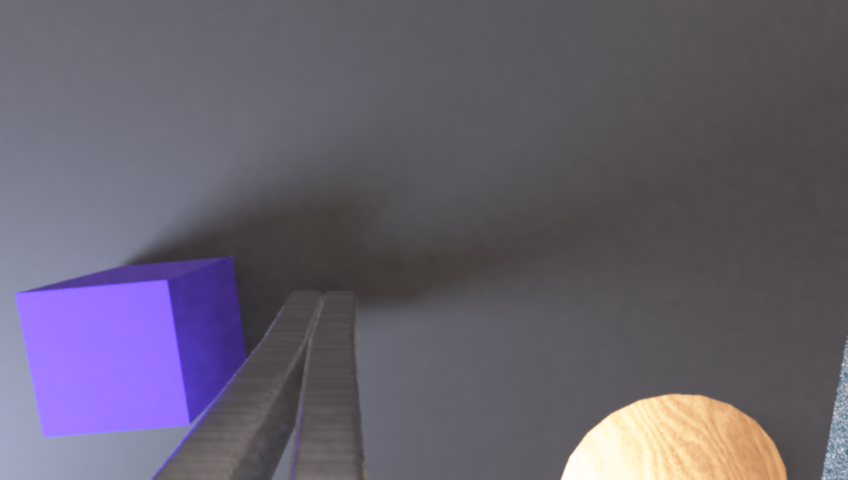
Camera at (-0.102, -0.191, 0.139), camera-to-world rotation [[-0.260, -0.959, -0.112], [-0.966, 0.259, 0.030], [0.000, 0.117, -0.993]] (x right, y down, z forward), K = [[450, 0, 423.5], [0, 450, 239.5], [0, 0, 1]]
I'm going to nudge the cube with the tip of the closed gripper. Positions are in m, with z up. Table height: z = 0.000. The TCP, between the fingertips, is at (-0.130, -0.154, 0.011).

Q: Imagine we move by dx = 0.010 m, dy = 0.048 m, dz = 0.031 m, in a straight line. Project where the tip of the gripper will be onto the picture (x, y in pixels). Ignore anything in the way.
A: (78, 368)

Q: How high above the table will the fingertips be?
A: 0.043 m

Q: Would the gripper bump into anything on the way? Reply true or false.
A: true

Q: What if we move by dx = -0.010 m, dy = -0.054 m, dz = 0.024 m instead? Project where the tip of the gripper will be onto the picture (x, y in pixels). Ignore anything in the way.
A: (534, 327)

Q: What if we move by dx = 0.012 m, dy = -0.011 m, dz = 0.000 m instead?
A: (351, 265)

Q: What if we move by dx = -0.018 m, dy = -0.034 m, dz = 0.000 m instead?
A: (454, 342)

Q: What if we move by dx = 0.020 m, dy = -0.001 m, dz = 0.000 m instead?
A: (308, 250)
